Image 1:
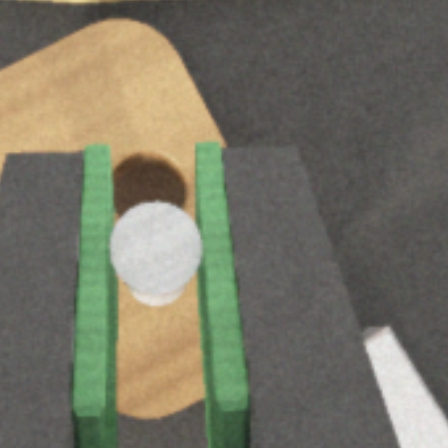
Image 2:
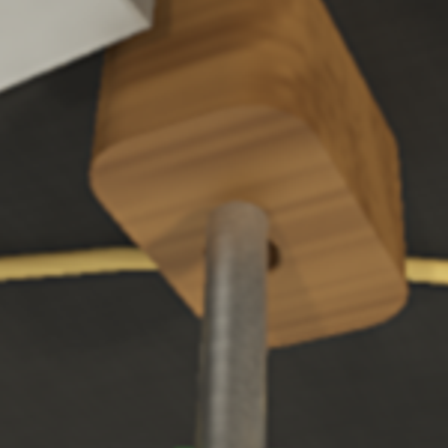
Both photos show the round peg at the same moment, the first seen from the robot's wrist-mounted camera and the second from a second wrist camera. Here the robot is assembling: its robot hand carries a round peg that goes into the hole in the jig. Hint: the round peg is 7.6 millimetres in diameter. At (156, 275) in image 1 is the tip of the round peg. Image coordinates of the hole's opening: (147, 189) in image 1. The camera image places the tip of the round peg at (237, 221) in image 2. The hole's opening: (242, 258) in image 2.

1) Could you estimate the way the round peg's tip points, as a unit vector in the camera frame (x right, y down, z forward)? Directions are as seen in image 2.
[0.04, -0.80, 0.59]
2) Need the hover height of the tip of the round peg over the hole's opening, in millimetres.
2.6
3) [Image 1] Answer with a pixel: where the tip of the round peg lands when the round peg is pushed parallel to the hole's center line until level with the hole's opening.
(156, 276)
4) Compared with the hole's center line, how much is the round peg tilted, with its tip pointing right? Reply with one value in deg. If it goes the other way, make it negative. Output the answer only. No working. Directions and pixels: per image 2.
0
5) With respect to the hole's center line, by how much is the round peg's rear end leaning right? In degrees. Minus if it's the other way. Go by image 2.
0
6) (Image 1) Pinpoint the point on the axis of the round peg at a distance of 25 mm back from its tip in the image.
(156, 265)
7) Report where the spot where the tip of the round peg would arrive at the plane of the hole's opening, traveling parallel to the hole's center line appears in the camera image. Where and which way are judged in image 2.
(238, 205)
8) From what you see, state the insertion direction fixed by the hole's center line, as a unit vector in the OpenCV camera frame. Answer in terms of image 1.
[-0.08, 0.01, 1.00]
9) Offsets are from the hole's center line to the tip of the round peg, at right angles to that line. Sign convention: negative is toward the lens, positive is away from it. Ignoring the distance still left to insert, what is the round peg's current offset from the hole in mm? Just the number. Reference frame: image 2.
-11.0
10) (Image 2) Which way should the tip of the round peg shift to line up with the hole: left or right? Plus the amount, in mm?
0.8 mm right
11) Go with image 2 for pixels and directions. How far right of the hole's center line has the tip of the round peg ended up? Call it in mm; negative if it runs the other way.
-0.8
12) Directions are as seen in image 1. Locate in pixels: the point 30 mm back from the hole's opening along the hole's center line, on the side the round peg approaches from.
(144, 157)
